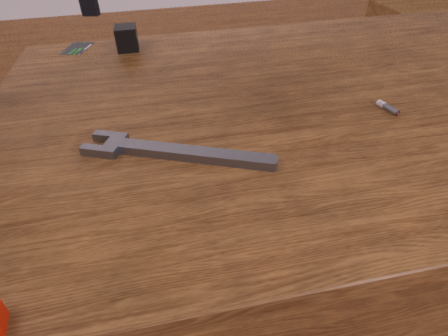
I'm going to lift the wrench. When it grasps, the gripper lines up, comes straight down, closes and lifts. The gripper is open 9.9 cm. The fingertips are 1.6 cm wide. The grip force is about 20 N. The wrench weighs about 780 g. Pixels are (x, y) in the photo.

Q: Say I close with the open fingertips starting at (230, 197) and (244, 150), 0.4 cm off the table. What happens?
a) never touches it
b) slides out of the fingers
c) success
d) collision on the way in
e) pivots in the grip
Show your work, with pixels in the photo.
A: Way in: clear.
The fingers overlap it by 1.0 cm from their tips.
Width at the pads: 2.4 cm
Once gripped, the pads press on it about 5° from head-on.
Weight: about 780 g
Center of mass: (169, 151), 10.3 cm horizontally from the middle of where it's gripped
That's more twist than the pads can resist.
Answer: e
